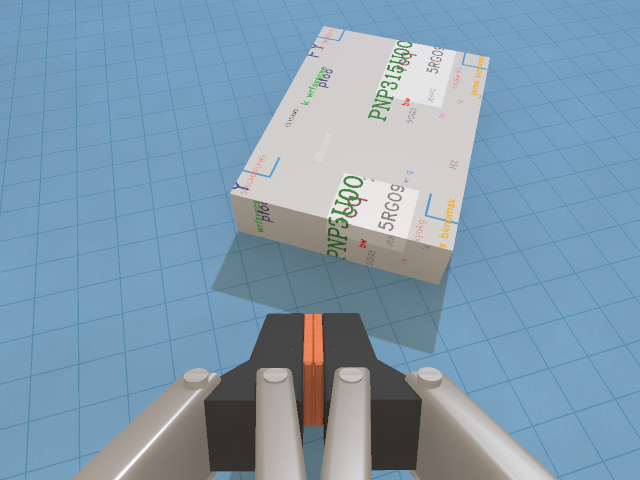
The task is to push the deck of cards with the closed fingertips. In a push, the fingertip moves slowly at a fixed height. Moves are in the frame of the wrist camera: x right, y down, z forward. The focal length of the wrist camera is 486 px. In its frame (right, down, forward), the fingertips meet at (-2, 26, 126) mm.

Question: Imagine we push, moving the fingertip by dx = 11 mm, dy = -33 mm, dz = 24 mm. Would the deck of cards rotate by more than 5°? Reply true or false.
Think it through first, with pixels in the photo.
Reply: The push goes from (313, 342) to (349, 216).
In the photo, it goes mostly up.
The center of mass is at (373, 137).
The push's line passes through the center of mass.
Pushing up, through the center of mass, slides it with almost no turn.
Answer: false
